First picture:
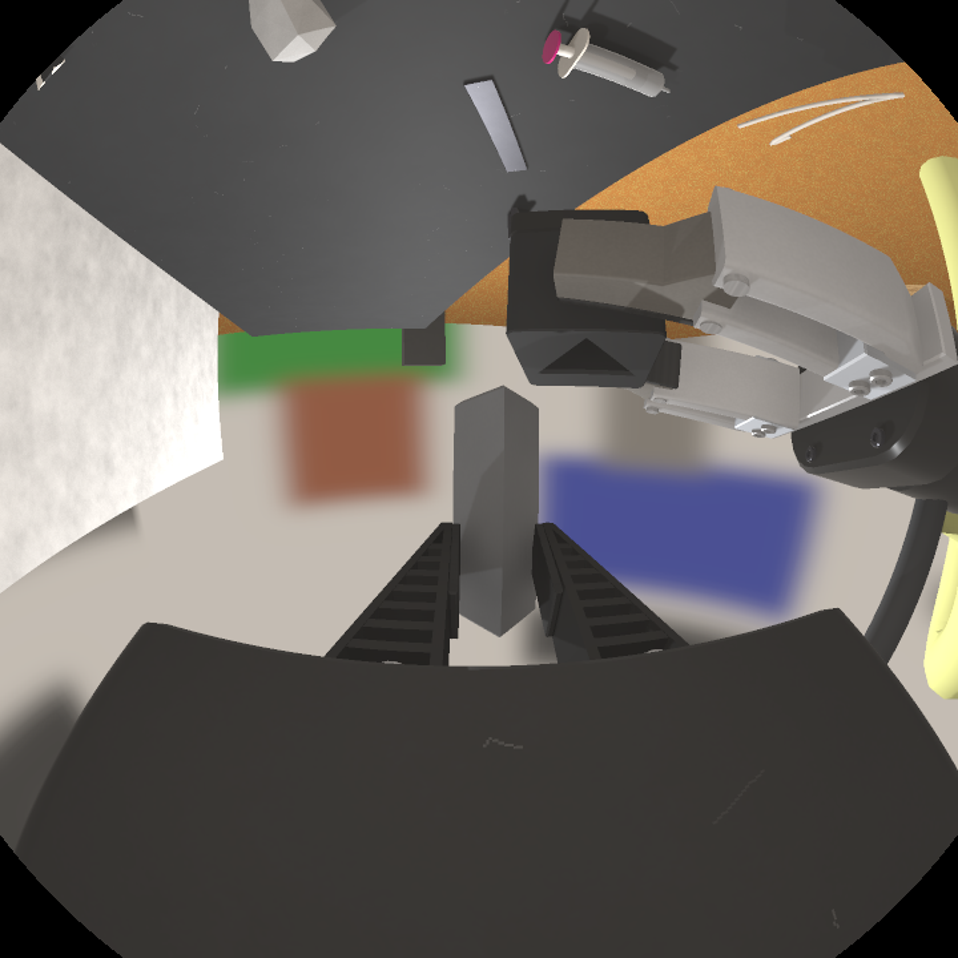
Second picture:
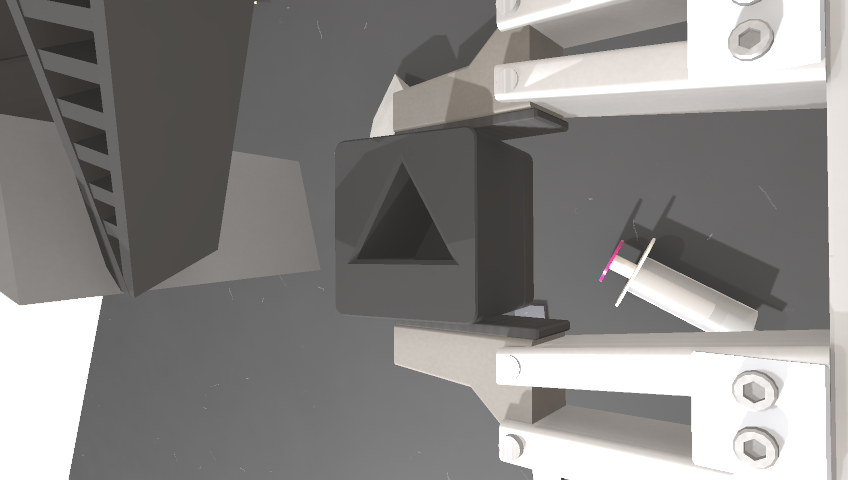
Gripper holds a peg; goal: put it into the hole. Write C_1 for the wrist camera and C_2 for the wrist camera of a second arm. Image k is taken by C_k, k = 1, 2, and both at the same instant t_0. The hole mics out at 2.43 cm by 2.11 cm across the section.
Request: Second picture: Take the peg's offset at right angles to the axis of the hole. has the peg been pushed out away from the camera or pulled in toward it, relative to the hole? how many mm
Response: pushed out away from the camera, 22 mm
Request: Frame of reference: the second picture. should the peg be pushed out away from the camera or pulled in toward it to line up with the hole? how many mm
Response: pulled in toward the camera, 22 mm
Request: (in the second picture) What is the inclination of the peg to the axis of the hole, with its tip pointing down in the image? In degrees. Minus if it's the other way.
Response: -2
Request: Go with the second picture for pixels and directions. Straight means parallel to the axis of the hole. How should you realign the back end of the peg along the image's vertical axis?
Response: Tilt it up
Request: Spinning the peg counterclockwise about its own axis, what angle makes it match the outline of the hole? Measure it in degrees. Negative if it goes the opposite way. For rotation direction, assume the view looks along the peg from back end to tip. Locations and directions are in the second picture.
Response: 18
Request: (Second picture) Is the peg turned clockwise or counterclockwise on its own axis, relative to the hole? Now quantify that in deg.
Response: Clockwise, 18°
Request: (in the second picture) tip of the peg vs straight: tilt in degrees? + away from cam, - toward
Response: +3°
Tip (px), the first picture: (499,396)
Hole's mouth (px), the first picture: (586,363)
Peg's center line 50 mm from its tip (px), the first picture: (496,590)
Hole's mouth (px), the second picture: (400,226)
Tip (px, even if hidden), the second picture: (289,222)
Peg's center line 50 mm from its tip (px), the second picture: (41,221)
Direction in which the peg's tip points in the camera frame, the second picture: [0.45, -0.02, 0.89]
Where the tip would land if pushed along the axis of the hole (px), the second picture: (318,224)
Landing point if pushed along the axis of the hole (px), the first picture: (501,362)
